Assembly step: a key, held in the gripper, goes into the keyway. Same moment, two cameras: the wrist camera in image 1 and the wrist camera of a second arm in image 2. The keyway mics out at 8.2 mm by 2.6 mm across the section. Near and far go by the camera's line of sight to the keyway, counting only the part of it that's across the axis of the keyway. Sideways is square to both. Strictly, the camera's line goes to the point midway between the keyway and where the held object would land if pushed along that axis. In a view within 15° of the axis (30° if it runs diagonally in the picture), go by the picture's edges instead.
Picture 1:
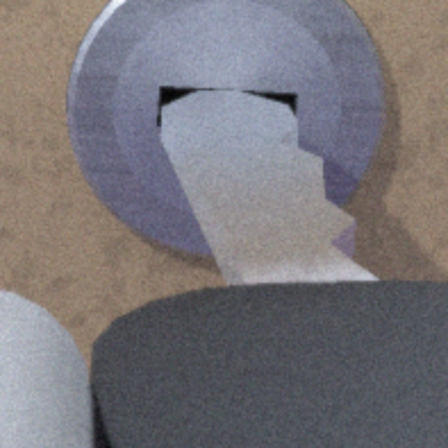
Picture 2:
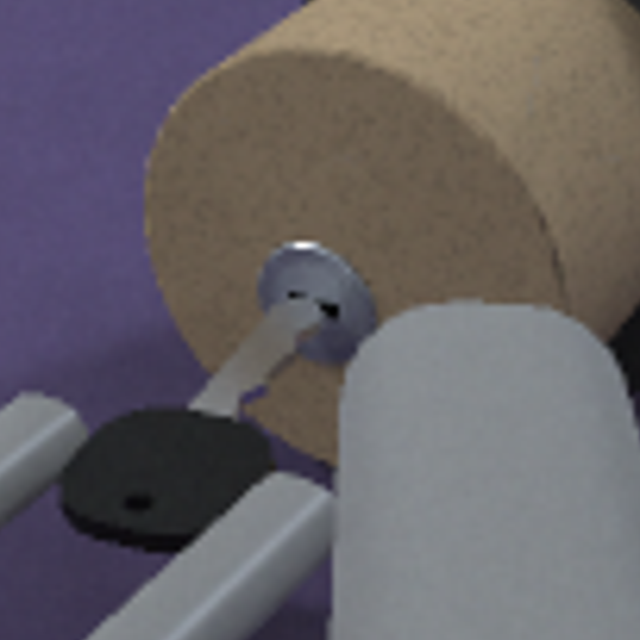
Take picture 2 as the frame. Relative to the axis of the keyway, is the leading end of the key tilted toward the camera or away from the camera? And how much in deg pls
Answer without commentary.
1° away
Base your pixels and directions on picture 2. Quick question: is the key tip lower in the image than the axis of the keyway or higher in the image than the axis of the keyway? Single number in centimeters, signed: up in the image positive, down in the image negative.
0.07
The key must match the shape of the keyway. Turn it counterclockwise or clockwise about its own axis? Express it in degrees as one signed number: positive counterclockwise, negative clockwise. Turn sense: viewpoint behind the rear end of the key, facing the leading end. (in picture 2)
-3
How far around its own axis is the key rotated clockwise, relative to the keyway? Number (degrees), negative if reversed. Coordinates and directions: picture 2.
-3
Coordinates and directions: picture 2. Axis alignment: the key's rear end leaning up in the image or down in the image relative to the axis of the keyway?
down
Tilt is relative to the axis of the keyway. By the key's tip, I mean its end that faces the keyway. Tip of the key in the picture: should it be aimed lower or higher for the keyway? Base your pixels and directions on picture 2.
lower
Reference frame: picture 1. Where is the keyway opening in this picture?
(226,109)
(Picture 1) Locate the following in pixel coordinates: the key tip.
(216,105)
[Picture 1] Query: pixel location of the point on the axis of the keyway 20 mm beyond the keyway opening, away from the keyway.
(261,215)
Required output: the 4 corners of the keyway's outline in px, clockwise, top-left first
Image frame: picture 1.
(159,85), (297,93), (294,134), (156,126)
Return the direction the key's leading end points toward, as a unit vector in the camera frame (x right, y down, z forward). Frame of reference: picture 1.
[-0.07, -0.25, 0.97]
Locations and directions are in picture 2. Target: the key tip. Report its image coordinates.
(309,303)
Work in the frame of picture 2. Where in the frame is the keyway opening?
(314,305)
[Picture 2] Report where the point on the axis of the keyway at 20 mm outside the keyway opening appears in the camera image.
(240,372)
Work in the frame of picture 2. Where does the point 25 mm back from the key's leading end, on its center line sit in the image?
(230,400)
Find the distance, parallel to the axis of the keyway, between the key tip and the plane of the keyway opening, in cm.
0.03 cm
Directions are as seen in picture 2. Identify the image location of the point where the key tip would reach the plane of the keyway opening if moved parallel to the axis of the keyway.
(310,302)
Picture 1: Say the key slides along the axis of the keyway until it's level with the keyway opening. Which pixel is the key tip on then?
(216,104)
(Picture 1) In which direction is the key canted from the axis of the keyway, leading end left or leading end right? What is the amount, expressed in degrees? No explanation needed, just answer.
4° left
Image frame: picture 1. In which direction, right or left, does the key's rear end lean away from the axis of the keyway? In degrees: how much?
4° right
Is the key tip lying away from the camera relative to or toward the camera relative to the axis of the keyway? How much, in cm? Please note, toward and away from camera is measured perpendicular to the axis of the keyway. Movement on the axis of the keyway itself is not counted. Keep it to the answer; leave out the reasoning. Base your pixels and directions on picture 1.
0.05 cm toward
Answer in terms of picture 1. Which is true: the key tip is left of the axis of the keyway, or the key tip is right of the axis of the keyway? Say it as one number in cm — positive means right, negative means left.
-0.05
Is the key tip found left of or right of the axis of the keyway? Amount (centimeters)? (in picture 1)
0.05 cm left
